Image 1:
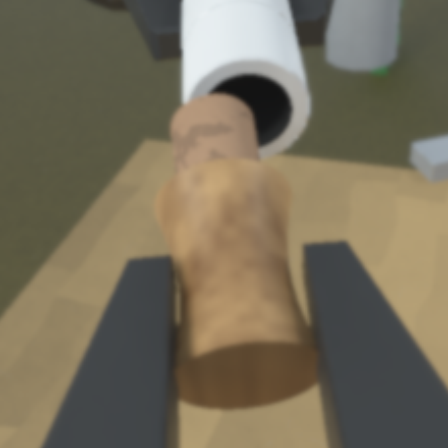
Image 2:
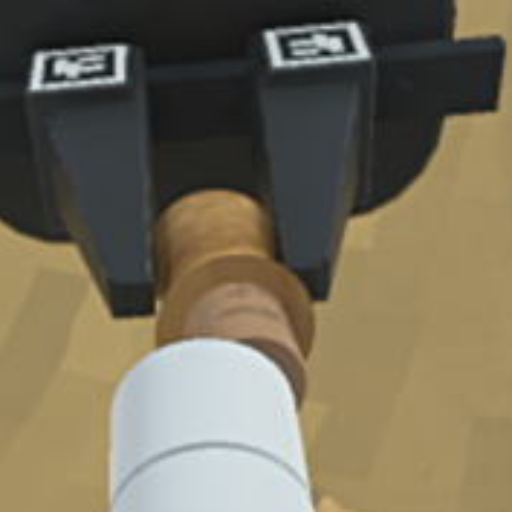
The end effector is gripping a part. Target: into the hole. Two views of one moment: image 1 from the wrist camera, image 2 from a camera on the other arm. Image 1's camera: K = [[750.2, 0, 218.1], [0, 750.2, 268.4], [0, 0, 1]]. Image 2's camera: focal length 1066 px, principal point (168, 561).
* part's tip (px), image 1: (211, 123)
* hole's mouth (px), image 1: (247, 113)
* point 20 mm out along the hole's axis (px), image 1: (256, 193)
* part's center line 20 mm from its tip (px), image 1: (226, 223)
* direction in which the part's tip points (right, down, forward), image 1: [-0.11, -0.84, 0.54]
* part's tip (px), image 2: (251, 388)
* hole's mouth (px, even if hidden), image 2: (202, 415)
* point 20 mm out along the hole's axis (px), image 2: (195, 318)
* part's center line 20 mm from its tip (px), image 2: (232, 323)
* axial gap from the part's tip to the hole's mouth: 3 mm
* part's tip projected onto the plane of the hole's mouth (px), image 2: (253, 404)
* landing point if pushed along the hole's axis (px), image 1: (211, 112)

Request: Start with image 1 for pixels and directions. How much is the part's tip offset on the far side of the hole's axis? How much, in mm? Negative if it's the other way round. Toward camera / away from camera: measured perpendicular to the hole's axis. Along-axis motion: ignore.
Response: -1

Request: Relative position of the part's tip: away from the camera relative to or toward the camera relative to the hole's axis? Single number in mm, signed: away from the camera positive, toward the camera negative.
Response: -1

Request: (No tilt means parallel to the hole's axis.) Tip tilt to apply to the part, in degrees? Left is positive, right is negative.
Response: -3°

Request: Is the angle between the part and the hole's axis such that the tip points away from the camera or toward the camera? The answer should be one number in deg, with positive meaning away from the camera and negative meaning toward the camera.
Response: -11

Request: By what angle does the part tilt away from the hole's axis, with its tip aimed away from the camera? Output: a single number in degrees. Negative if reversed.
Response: -11

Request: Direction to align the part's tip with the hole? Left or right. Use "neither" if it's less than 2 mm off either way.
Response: right

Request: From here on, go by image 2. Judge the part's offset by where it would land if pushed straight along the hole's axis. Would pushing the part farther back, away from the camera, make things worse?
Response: No
